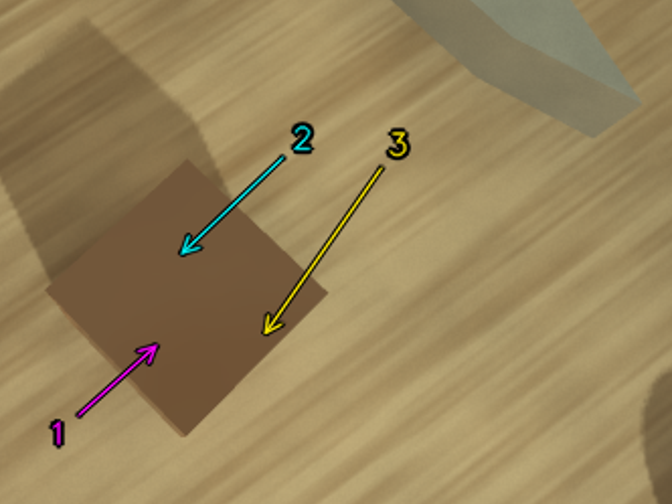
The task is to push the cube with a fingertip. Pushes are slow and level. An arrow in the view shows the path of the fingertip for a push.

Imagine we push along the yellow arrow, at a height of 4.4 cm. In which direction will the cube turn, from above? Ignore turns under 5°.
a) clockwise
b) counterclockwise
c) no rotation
a
